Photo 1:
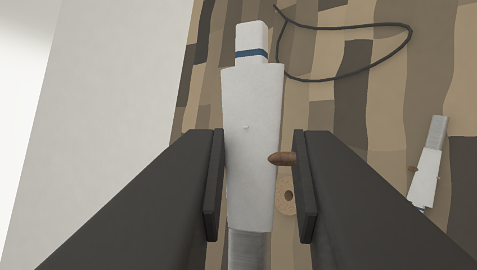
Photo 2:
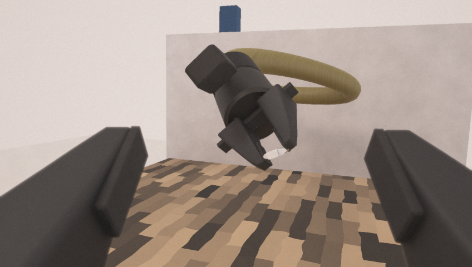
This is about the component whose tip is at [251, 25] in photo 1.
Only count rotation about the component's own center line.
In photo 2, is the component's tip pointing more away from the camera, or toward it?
Toward
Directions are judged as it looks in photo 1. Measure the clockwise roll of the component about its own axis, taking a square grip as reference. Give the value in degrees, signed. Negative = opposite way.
-23
